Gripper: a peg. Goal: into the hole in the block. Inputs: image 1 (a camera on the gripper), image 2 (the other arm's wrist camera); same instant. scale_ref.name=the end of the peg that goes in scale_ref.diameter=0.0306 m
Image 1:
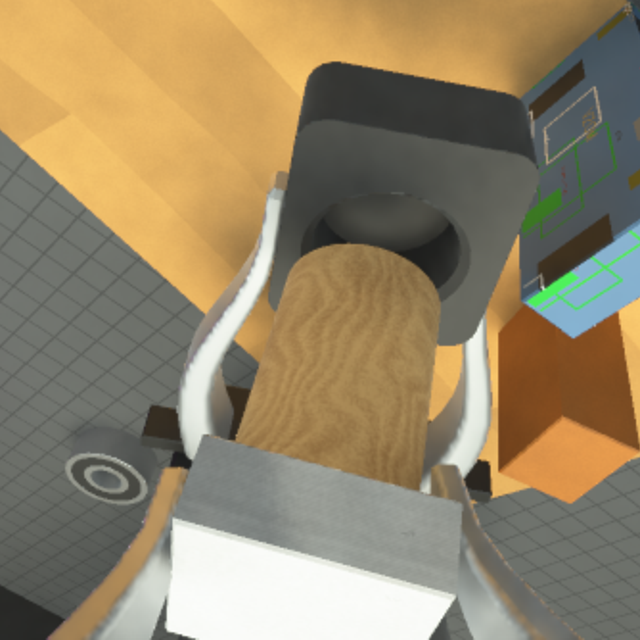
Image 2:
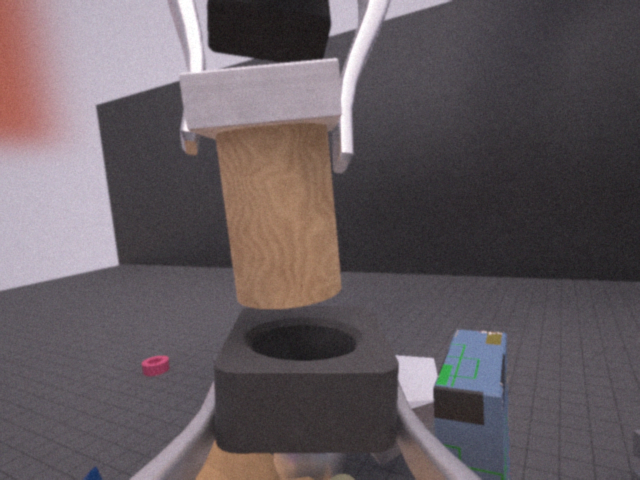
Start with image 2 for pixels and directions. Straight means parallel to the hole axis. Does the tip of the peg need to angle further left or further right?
Further left
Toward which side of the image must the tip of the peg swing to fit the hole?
Left
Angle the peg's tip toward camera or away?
toward
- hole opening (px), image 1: (384, 258)
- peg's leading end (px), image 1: (361, 301)
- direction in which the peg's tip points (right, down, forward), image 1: [0.19, -0.62, 0.76]
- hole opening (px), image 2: (304, 336)
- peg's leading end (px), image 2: (289, 291)
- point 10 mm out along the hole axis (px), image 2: (304, 303)
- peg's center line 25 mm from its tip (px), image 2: (280, 207)
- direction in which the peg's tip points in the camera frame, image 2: [0.09, 0.98, 0.17]
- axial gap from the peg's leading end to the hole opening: 13.6 mm
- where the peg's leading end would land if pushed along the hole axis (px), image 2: (289, 335)
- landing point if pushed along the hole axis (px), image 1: (365, 252)
